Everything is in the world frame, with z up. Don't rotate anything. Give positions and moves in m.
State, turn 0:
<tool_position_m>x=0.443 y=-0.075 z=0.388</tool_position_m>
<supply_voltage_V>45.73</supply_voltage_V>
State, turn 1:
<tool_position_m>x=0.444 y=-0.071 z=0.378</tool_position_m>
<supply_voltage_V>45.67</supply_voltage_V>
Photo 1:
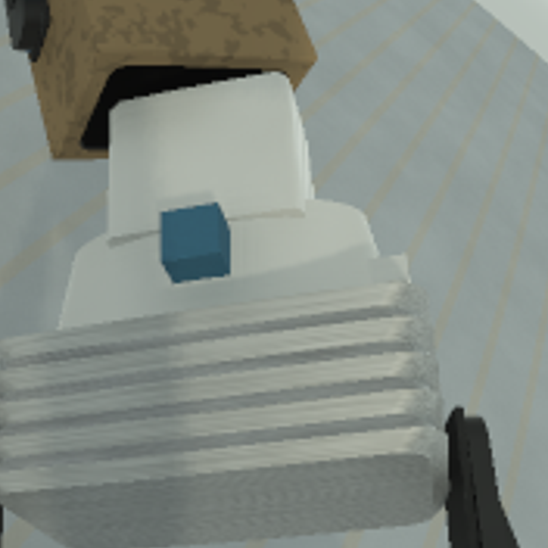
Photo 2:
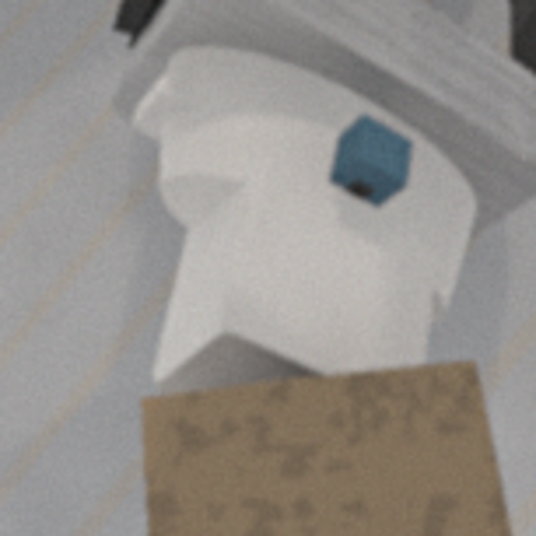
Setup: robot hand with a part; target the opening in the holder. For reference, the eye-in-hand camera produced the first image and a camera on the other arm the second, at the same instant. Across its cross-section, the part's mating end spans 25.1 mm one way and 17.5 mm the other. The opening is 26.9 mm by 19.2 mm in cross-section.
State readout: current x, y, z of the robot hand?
x=0.444 y=-0.071 z=0.378
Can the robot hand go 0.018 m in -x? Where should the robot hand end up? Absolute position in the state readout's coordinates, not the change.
x=0.426 y=-0.071 z=0.378
